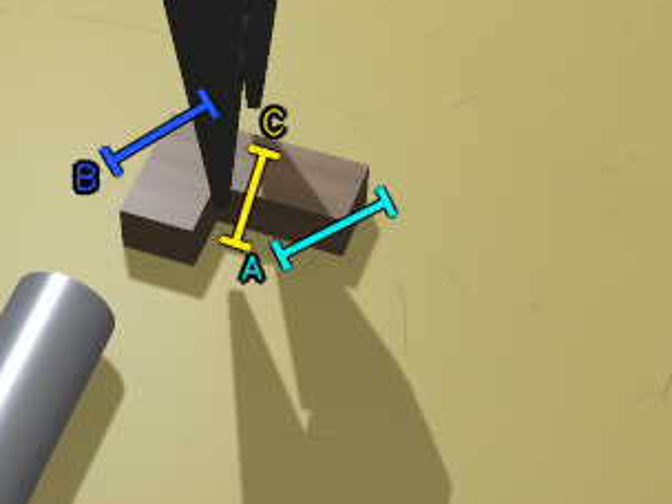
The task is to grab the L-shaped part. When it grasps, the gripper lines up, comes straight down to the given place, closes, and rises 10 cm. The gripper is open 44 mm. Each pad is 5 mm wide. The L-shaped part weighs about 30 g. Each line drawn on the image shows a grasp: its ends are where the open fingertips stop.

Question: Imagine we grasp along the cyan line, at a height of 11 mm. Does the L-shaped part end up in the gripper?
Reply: No
